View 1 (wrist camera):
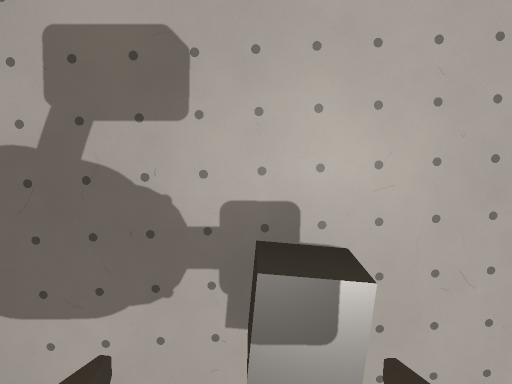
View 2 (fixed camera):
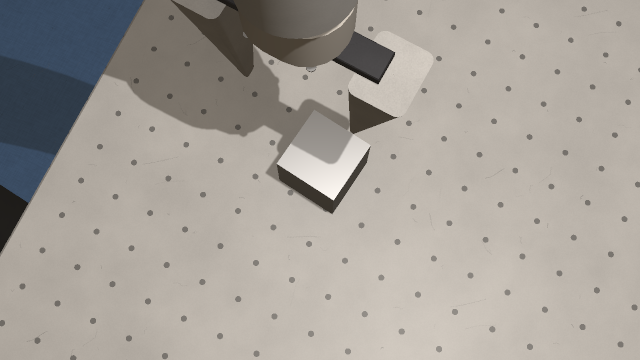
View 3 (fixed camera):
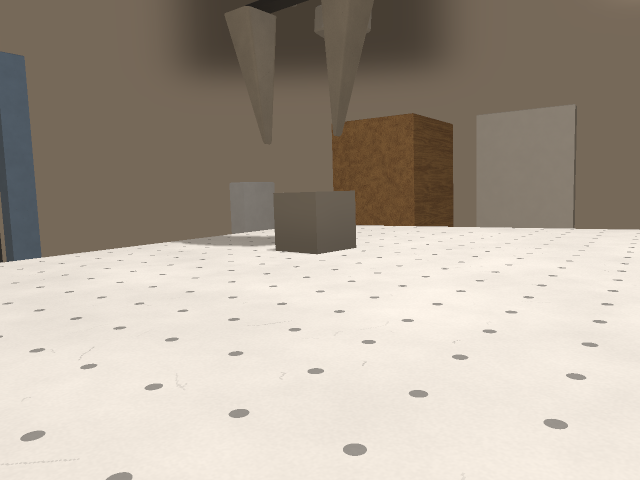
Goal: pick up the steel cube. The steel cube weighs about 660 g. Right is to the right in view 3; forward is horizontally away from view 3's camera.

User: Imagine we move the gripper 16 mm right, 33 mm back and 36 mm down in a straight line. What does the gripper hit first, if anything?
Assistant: Nothing
